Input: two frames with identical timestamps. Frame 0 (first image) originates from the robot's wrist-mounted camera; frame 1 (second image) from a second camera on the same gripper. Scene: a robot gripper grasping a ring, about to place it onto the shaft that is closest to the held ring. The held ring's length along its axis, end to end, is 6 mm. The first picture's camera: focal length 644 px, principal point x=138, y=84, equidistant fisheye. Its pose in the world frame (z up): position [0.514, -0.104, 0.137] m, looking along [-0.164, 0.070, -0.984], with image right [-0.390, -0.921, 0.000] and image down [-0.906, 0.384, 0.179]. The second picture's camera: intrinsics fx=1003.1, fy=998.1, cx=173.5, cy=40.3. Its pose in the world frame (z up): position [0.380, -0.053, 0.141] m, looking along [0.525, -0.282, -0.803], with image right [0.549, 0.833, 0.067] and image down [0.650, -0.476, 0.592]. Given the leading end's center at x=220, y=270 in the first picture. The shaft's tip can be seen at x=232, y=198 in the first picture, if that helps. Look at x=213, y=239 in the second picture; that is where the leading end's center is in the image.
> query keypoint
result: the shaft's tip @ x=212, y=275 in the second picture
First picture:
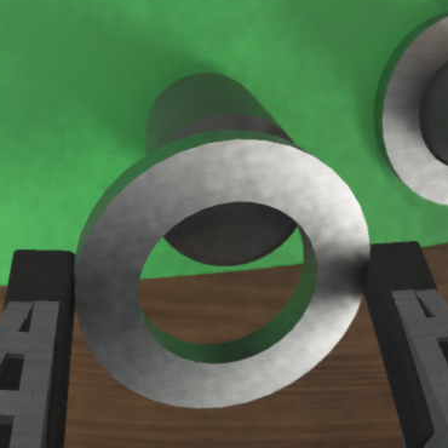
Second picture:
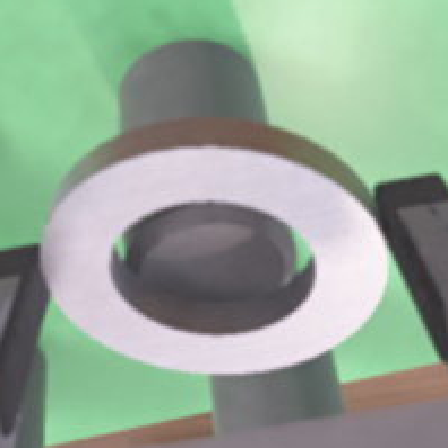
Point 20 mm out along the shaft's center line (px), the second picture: x=227, y=400
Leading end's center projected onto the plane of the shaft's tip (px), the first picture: x=218, y=262

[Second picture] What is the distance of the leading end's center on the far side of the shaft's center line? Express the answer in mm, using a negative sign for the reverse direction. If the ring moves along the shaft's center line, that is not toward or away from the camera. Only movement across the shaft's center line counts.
-10.6

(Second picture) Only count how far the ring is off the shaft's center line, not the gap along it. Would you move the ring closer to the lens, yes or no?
No

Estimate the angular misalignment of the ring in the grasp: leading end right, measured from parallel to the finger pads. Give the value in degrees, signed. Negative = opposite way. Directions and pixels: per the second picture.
7.3
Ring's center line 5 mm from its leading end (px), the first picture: x=229, y=285
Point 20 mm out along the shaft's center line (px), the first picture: x=255, y=255
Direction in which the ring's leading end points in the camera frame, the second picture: [0.06, -0.61, 0.79]
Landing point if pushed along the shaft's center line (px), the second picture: x=211, y=222

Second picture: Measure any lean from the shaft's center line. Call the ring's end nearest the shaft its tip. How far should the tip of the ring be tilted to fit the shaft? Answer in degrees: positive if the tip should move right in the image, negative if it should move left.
-7.3°

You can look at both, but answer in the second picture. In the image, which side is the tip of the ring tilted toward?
Right

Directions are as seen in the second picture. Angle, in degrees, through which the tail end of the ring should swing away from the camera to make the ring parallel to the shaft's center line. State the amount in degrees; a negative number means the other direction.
-0.4
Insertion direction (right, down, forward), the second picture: [-0.07, -0.59, 0.80]
